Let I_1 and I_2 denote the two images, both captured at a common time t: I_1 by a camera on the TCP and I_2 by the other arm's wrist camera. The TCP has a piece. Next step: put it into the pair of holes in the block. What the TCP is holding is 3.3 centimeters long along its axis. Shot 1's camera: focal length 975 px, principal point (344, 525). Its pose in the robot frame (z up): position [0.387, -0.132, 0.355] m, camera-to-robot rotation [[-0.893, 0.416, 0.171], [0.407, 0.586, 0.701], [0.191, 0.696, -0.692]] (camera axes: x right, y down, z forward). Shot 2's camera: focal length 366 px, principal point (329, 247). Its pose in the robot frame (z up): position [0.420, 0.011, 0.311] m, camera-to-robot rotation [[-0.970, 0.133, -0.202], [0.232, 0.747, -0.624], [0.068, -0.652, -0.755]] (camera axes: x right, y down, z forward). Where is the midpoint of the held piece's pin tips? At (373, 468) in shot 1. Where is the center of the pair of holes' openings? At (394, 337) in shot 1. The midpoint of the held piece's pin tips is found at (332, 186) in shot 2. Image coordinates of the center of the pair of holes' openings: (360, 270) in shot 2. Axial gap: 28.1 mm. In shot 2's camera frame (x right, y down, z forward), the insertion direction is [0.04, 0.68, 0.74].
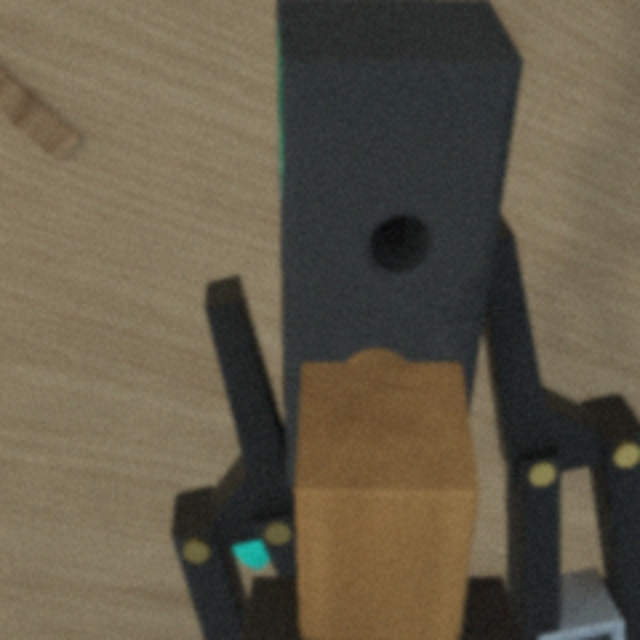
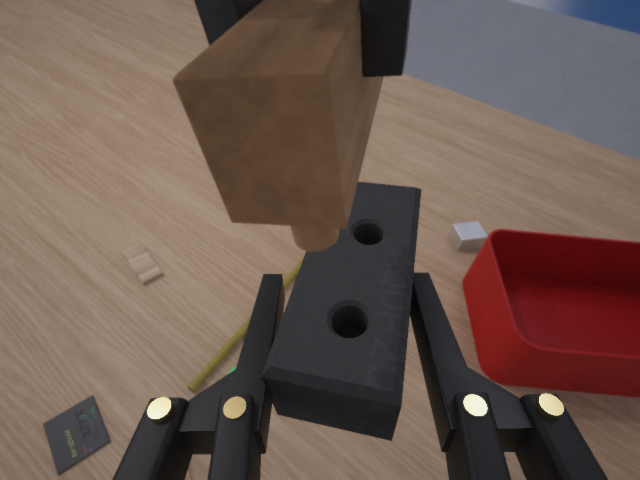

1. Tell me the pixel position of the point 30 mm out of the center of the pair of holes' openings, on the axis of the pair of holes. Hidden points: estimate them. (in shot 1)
(420, 468)
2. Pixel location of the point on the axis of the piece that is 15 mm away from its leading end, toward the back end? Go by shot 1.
(375, 549)
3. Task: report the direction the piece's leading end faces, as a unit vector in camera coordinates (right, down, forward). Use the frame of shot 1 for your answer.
[0.00, -0.69, 0.72]
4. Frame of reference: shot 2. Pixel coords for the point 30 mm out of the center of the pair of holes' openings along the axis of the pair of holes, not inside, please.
(362, 177)
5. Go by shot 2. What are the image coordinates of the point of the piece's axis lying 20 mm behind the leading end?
(319, 90)
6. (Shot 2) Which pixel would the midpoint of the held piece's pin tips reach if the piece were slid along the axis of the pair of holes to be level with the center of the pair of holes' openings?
(336, 271)
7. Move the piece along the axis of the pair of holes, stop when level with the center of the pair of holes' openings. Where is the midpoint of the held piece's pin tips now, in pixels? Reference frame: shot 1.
(355, 346)
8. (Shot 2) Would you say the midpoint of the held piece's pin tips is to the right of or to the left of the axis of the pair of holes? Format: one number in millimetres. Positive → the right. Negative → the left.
-6.1
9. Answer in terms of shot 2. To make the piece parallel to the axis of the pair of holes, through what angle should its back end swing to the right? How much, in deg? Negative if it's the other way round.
4.2
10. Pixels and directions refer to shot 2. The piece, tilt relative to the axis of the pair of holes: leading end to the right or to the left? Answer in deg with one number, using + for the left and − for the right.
-4.2
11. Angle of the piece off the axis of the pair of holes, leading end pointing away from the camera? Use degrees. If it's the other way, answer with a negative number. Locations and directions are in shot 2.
-1.3
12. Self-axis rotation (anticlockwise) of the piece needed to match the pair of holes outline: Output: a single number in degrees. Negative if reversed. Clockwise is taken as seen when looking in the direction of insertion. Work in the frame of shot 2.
-1.4
